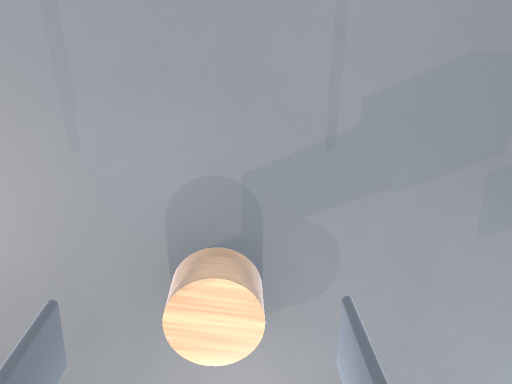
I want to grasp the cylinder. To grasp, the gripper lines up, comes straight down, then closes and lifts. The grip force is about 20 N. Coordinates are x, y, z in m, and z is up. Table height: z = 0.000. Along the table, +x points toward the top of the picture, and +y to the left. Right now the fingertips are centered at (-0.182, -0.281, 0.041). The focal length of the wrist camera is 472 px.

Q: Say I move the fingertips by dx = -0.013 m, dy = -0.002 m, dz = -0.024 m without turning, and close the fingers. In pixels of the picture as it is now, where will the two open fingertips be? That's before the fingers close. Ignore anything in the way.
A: (99, 322) and (326, 319)

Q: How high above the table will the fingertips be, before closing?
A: 0.018 m

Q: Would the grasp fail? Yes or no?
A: No

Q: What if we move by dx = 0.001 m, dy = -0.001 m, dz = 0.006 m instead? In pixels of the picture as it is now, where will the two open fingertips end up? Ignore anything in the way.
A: (61, 345) and (348, 341)
